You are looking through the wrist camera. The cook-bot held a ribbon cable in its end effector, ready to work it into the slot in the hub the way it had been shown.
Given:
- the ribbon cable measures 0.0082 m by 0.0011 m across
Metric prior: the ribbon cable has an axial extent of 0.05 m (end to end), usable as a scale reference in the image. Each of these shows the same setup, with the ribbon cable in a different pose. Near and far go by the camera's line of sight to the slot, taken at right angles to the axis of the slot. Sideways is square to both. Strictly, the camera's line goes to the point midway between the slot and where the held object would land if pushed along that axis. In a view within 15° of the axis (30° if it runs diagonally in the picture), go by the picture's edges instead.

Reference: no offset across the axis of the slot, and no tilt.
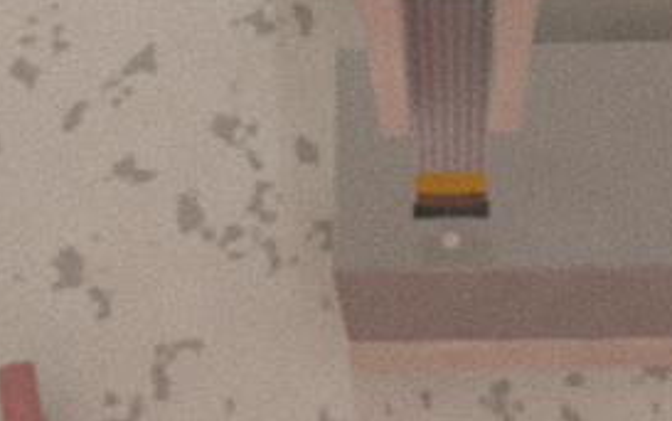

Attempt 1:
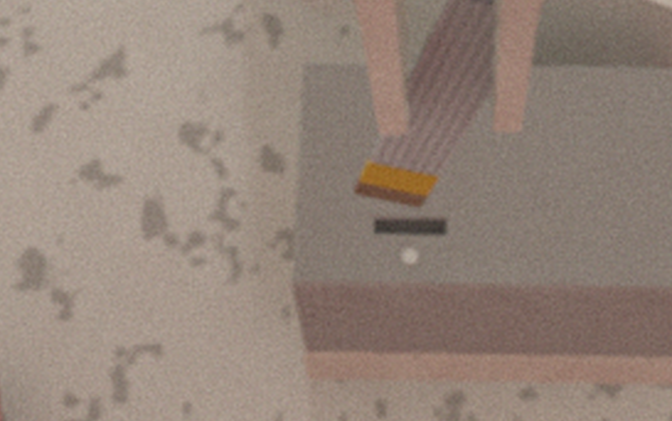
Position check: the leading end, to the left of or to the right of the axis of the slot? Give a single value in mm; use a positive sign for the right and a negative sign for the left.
-2.7
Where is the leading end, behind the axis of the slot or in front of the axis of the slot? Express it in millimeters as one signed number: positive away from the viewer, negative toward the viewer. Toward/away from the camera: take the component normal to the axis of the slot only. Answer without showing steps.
0.8
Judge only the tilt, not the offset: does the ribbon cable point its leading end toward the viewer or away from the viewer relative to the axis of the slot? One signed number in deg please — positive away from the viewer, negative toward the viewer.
1
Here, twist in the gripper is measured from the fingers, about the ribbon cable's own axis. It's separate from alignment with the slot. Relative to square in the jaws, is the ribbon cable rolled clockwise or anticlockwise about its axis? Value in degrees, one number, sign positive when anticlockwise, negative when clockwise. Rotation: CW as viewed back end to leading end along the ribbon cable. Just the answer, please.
-8
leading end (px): (387, 197)
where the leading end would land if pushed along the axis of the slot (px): (388, 220)
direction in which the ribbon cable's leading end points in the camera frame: [-0.22, 0.40, 0.89]

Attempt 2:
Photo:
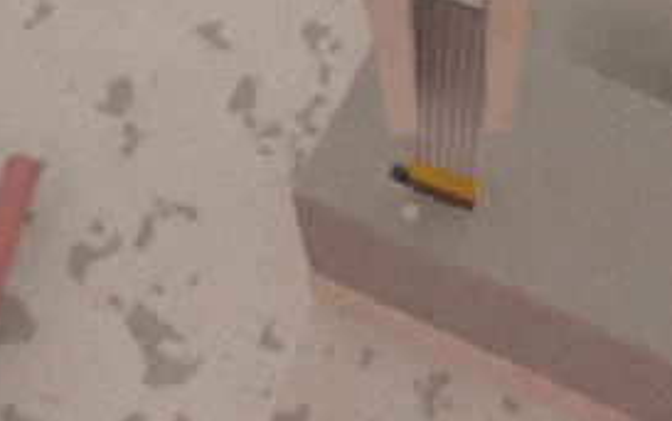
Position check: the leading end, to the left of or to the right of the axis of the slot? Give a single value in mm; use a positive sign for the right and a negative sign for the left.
2.0
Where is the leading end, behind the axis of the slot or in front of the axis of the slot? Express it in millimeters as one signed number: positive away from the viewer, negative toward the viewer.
-1.6
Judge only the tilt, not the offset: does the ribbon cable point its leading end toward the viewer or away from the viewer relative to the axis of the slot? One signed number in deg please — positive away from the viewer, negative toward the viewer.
1
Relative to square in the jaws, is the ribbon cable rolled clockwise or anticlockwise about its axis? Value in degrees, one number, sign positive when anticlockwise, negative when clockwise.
-23
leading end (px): (442, 196)
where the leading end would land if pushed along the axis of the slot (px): (442, 196)
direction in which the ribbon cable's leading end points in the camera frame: [-0.02, 0.39, 0.92]

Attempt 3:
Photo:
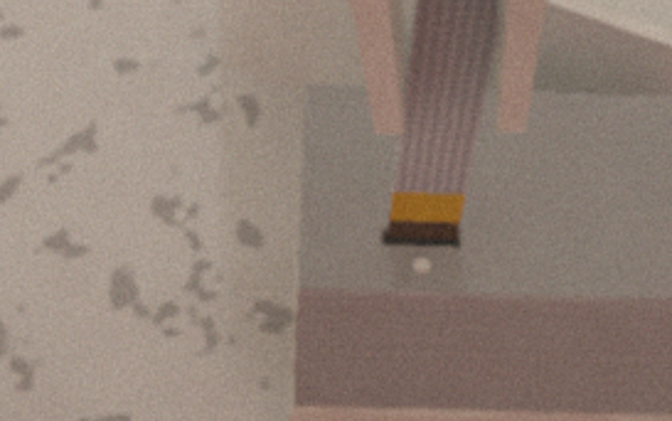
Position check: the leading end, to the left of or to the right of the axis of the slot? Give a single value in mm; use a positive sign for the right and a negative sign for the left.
0.1
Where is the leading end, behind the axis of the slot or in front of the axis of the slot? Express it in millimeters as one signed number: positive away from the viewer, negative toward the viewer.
0.3
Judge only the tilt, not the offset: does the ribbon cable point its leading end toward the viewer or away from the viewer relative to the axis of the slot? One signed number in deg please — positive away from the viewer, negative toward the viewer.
2
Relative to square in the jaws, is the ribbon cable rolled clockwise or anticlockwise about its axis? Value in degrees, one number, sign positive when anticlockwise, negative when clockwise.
0
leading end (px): (422, 234)
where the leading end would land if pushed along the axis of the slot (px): (422, 235)
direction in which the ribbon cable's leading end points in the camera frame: [-0.09, 0.57, 0.82]

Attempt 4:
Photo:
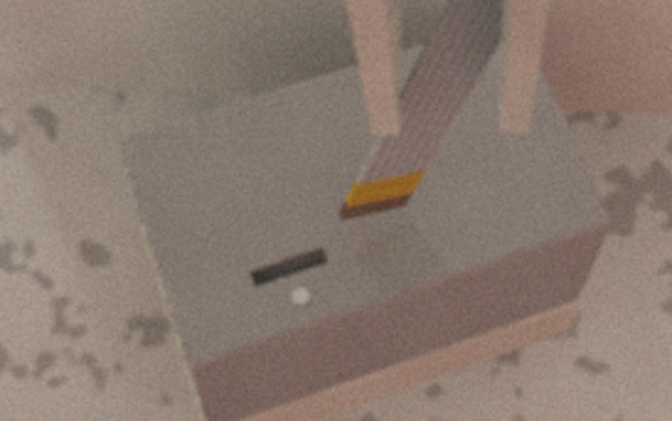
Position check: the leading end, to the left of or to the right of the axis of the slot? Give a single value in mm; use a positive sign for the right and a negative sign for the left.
9.8
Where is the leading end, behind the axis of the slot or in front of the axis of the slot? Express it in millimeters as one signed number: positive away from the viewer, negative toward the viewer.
6.3
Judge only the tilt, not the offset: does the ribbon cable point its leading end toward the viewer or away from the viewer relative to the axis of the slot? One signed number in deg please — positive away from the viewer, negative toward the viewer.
-2
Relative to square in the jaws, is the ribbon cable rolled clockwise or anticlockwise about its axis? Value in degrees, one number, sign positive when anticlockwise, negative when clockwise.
19
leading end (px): (371, 209)
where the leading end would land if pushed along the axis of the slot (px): (371, 216)
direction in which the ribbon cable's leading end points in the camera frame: [-0.26, 0.45, 0.85]

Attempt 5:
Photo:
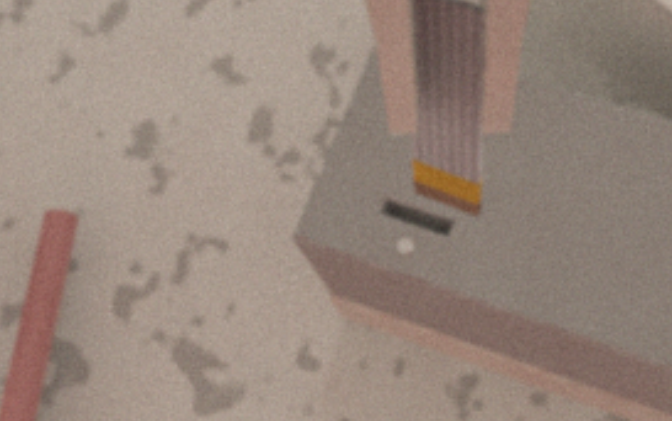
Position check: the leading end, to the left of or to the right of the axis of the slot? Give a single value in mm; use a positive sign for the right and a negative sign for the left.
4.3
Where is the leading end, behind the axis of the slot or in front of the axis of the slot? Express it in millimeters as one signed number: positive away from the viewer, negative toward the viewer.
-3.1
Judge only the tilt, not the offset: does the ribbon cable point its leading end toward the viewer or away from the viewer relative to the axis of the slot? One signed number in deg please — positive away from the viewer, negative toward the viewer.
-2
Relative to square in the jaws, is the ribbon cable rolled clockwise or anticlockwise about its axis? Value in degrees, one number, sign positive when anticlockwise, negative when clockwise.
-23
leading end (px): (447, 201)
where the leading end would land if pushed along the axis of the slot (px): (456, 226)
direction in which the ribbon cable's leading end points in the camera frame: [0.02, 0.42, 0.91]

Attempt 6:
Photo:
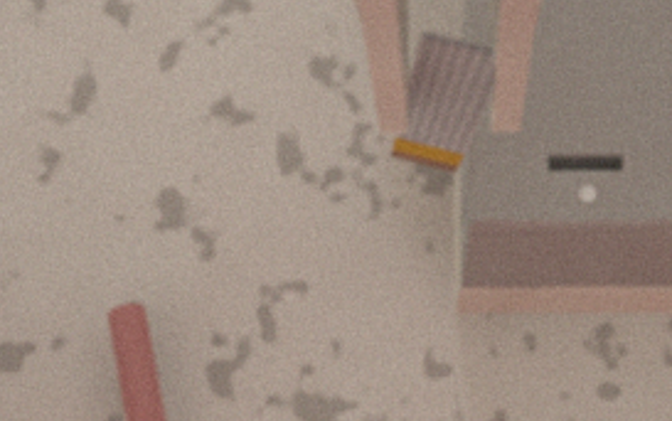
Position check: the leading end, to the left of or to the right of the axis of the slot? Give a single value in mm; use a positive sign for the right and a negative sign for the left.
-19.6
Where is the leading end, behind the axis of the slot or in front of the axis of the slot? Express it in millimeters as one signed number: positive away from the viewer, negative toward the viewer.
-4.0
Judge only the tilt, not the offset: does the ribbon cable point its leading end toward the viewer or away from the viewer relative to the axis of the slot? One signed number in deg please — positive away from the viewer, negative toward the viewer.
7
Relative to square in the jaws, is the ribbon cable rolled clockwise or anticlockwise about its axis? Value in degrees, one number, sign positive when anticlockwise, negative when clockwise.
-14
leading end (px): (424, 160)
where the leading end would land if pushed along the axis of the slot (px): (423, 165)
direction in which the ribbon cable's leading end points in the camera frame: [-0.08, 0.23, 0.97]

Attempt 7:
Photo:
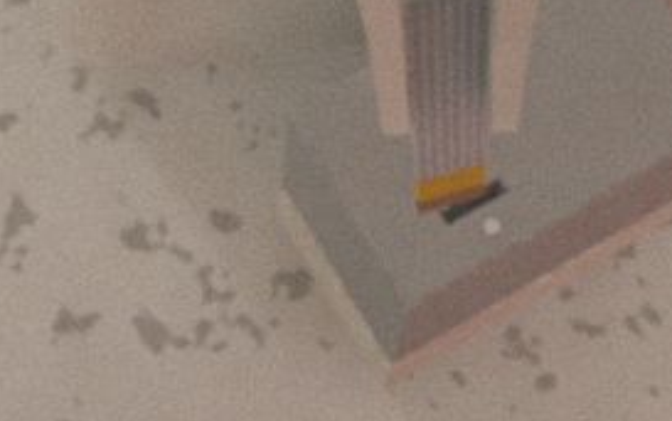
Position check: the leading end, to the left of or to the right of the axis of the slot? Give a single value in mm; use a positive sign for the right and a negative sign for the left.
-2.7
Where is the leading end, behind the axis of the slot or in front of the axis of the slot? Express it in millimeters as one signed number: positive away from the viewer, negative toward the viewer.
-5.0
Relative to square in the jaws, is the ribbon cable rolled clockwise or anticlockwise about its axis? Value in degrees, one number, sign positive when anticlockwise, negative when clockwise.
17
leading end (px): (450, 201)
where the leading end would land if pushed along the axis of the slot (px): (441, 228)
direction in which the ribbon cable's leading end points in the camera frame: [0.02, 0.42, 0.91]
